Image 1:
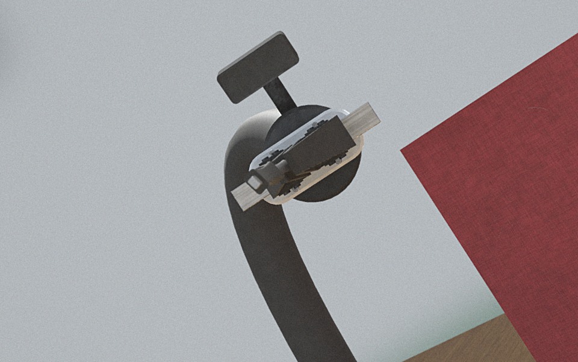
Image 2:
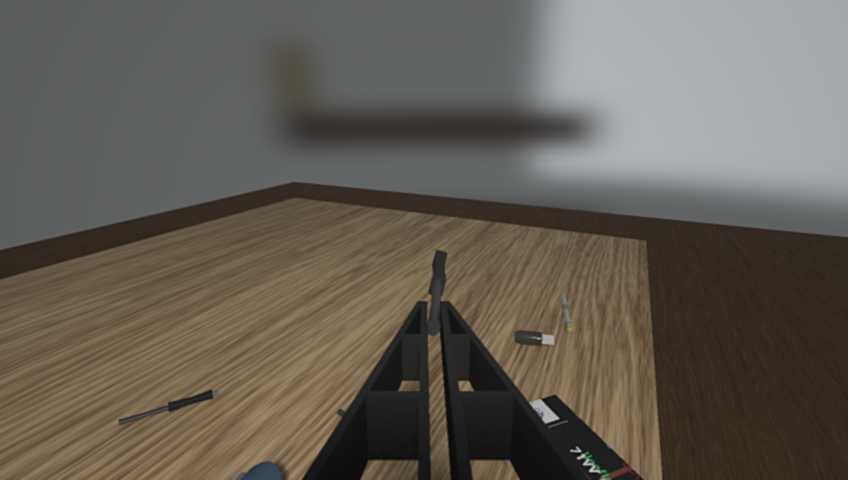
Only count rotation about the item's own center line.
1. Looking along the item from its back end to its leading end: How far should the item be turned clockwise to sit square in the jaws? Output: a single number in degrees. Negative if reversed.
-14
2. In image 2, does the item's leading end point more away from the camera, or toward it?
Away
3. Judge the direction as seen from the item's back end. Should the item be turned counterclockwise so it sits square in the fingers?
Yes
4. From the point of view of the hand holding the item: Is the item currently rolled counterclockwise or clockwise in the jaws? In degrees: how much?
14° clockwise
